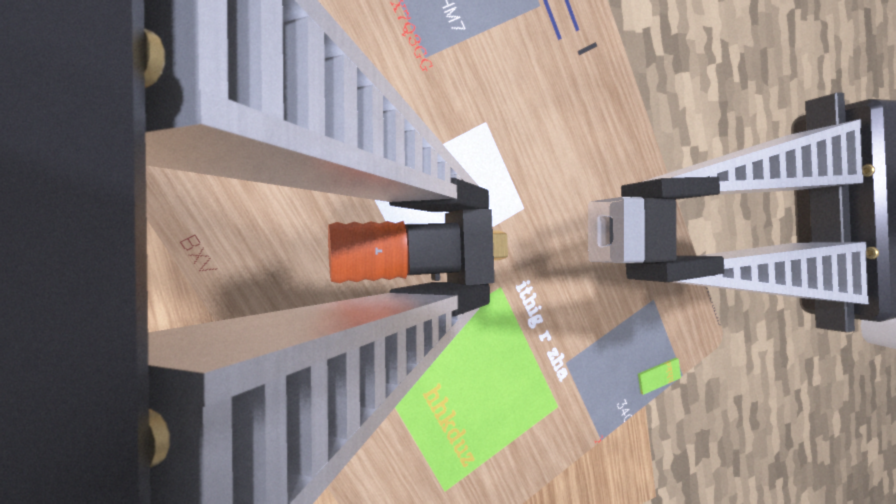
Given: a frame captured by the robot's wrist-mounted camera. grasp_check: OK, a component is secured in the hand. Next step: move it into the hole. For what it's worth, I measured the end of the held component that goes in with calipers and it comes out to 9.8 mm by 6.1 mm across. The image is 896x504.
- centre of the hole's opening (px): (605, 230)
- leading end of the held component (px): (503, 245)
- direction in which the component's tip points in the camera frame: [0.93, -0.05, 0.36]
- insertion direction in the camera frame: [0.93, -0.01, 0.37]
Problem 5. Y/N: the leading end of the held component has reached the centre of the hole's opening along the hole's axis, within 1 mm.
no
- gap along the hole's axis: 36.8 mm
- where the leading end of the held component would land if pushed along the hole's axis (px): (596, 244)
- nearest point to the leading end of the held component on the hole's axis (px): (509, 229)
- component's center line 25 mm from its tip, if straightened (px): (429, 245)
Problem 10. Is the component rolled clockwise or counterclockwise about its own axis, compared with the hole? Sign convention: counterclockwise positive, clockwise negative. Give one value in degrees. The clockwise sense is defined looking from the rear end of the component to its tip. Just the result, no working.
0
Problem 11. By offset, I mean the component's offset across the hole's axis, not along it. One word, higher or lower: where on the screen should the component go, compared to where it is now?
higher
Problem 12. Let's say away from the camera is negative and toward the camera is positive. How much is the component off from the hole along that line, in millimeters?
-4.3 mm
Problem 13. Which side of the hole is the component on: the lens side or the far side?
the far side
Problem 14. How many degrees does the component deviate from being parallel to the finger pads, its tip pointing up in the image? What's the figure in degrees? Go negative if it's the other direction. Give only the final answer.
+2
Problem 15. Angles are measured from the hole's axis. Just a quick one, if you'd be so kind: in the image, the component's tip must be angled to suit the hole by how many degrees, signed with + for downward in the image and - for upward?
+2°
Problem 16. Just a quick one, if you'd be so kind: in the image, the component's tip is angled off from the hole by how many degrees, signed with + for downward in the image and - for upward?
-2°
